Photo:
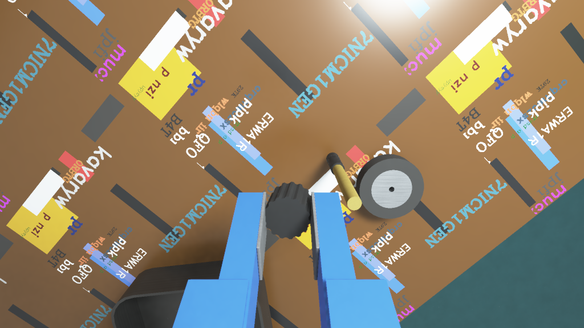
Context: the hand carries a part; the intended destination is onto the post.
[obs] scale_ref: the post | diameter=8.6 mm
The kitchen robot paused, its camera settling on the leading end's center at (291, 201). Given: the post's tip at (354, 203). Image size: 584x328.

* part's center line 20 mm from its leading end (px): (286, 218)
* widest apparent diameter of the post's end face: 15 px
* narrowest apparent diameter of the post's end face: 13 px
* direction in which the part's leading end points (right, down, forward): [0.12, -0.32, 0.94]
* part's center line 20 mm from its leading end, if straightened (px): (291, 216)
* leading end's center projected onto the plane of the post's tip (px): (291, 199)

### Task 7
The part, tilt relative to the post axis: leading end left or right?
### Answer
right

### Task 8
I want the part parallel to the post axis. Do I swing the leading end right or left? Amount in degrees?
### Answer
left, 8°

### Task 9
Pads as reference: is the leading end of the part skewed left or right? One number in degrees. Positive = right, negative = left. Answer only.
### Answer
7

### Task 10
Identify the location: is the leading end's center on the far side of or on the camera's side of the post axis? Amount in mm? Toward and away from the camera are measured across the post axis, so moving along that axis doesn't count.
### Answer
camera's side, 11.5 mm

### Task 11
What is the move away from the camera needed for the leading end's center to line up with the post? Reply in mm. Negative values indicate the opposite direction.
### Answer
11.5

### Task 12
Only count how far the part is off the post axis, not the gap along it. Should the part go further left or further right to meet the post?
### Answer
right

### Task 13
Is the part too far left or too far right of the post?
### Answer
left
